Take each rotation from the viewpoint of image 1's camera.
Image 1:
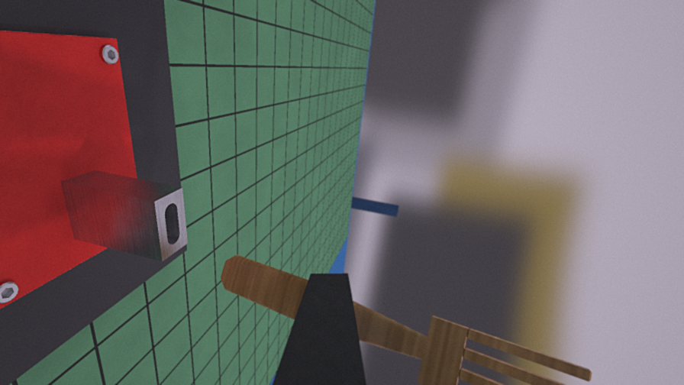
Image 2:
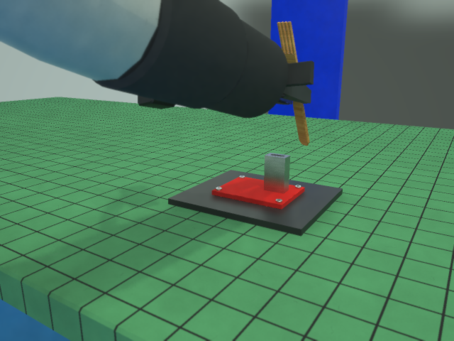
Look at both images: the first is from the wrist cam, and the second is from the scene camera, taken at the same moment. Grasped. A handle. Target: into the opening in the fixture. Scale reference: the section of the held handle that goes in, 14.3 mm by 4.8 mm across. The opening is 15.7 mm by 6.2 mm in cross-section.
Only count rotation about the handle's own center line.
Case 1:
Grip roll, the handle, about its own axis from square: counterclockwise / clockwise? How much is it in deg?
31° clockwise

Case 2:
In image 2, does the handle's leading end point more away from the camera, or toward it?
Away
